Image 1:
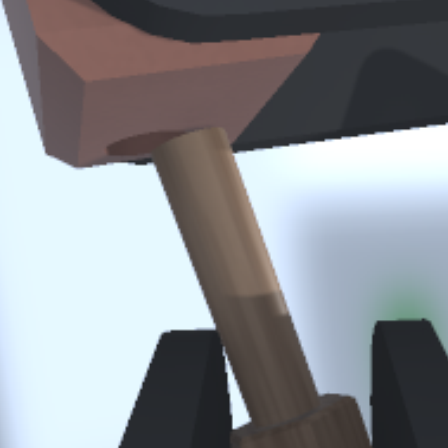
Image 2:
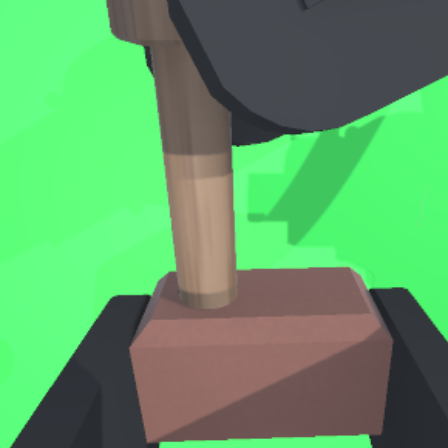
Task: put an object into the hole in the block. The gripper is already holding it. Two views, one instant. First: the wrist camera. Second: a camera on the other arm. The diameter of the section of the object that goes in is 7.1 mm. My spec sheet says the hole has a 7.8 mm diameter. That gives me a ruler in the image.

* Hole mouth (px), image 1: (147, 143)
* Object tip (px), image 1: (188, 142)
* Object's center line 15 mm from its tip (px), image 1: (246, 301)
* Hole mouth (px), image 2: (207, 287)
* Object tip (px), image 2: (208, 294)
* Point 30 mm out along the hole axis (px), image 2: (182, 3)
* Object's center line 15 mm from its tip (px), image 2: (199, 168)
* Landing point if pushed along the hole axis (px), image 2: (209, 298)
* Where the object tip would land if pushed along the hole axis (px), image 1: (186, 136)
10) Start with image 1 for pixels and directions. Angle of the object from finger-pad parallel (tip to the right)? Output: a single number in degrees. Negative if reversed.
-16
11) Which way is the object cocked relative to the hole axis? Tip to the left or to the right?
Left
